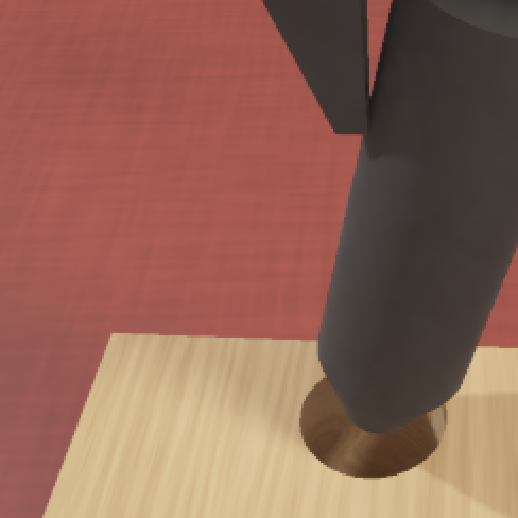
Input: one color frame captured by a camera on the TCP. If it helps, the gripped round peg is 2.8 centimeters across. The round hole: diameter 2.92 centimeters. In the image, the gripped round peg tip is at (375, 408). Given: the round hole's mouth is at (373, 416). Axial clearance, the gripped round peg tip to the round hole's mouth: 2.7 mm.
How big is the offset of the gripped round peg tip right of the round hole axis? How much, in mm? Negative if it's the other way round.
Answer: 0.5
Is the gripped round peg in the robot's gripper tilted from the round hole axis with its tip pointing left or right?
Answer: left
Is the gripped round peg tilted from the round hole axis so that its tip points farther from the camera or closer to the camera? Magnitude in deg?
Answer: 1.3° farther
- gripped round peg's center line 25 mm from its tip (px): (401, 323)
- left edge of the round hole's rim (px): (299, 420)
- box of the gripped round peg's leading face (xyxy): [345, 384, 405, 433]
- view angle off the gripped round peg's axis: 38.7°
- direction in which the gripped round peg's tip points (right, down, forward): [-0.21, 0.69, 0.70]
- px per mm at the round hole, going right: 5.1
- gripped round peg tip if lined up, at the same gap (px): (372, 408)
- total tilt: 12.4°
